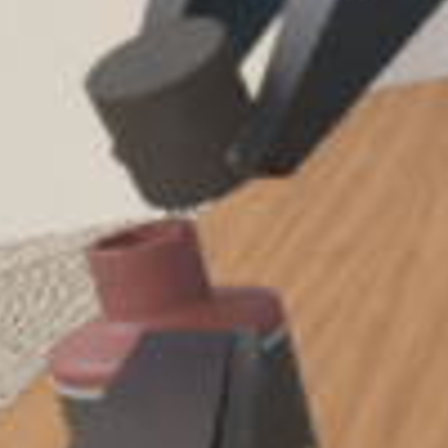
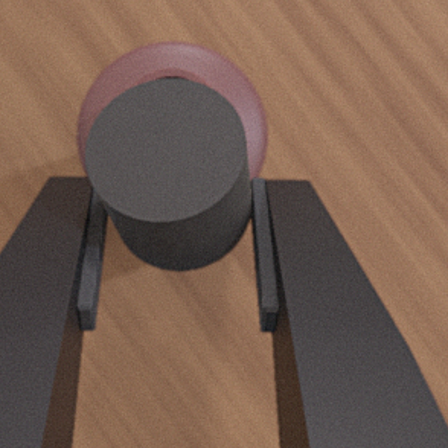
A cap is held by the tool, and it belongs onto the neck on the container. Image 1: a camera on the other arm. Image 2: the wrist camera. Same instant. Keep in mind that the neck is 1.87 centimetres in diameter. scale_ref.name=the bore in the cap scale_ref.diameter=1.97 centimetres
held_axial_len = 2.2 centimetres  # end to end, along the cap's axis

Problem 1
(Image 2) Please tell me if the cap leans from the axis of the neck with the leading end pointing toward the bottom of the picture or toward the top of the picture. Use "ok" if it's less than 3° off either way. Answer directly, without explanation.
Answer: Down

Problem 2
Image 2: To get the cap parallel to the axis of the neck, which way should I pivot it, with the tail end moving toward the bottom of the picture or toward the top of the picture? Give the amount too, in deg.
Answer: Down, 18°

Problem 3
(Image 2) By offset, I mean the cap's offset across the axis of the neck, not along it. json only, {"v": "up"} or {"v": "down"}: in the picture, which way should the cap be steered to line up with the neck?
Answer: {"v": "up"}

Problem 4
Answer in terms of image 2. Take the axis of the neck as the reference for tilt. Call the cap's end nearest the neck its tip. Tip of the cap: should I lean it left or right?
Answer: Left.

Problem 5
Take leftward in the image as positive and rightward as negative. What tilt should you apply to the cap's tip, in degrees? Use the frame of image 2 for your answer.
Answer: 7°
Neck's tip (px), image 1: (138, 235)
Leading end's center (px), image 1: (207, 169)
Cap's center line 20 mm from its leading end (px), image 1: (158, 69)
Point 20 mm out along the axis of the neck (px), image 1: (105, 116)
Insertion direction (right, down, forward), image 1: [0.20, 0.92, 0.33]
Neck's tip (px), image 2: (172, 115)
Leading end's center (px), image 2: (182, 206)
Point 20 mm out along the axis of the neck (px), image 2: (171, 86)
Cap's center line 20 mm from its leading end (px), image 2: (167, 153)
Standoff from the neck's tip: 6 mm
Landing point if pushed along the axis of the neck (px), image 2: (182, 209)
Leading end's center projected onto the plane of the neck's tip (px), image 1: (215, 201)
